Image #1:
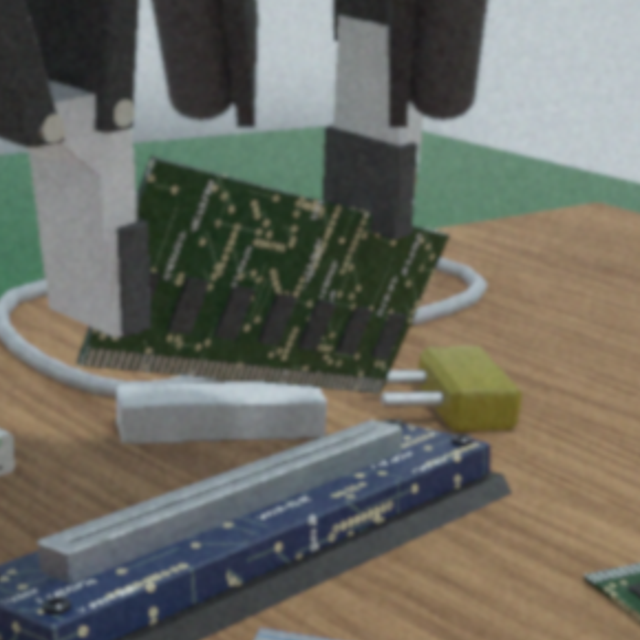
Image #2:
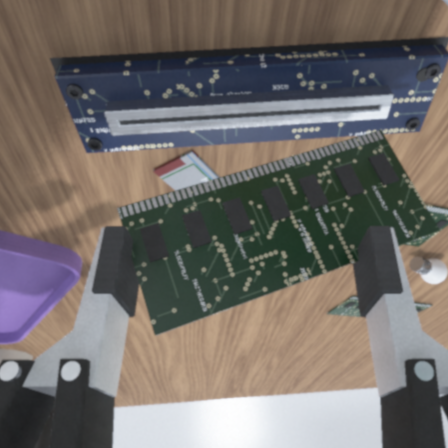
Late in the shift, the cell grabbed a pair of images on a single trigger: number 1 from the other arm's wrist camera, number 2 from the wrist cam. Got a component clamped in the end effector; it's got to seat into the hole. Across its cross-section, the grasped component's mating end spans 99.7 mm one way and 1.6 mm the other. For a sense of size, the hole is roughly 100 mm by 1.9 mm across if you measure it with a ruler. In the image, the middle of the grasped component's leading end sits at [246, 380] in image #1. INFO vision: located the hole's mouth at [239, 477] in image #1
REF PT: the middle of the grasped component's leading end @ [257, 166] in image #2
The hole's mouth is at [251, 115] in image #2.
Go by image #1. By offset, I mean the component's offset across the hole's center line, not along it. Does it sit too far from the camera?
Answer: No.
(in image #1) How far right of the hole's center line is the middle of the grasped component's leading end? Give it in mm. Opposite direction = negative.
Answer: 3.0
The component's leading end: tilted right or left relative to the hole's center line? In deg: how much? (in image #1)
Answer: left, 24°
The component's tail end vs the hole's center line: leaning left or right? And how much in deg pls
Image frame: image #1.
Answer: right, 24°
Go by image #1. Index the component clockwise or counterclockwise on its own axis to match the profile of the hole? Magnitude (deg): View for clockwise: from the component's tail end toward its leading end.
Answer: counterclockwise, 1°
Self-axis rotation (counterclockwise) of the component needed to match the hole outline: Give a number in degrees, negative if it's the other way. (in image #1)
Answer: 1
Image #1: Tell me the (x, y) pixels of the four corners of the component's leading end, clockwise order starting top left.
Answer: [85, 364], [370, 391], [374, 393], [89, 367]
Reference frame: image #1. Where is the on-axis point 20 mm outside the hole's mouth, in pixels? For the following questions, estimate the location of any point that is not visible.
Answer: [234, 395]
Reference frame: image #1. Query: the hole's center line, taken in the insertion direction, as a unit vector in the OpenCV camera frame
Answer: [0.02, 0.94, 0.35]
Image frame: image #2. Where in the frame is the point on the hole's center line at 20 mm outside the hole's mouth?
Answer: [257, 149]
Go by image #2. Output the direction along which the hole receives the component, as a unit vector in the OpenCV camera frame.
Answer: [-0.09, -0.78, 0.62]
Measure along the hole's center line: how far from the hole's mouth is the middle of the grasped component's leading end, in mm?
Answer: 24.1 mm
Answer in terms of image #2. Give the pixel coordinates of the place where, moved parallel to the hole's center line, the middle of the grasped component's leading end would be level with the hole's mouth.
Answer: [251, 125]
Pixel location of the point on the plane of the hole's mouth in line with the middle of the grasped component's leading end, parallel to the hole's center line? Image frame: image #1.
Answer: [251, 481]
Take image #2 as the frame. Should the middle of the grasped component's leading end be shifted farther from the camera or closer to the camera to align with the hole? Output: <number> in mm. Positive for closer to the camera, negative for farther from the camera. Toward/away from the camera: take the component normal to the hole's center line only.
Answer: 4.3
